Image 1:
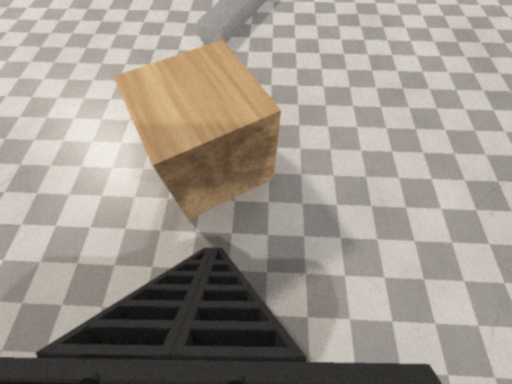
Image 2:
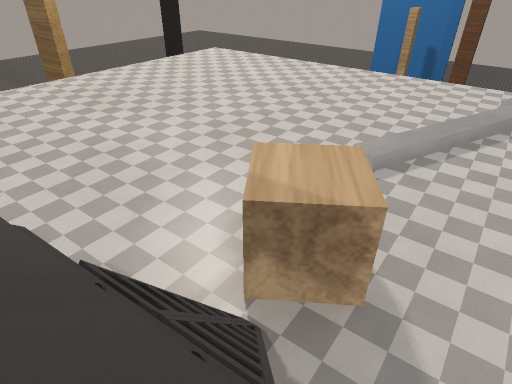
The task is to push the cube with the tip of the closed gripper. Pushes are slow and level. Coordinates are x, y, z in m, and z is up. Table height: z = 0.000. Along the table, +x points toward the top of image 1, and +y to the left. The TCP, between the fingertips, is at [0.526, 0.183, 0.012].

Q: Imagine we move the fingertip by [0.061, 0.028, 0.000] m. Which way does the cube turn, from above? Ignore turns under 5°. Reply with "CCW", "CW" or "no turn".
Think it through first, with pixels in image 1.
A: The push goes from [213, 259] to [175, 158].
In image 1, it goes mostly up.
The center of mass is at [204, 134]. Projected to the push's height, it's at [209, 152].
The push's line passes left of the center of mass.
Pushing up, left of the center of mass, turns it clockwise.
Answer: CW
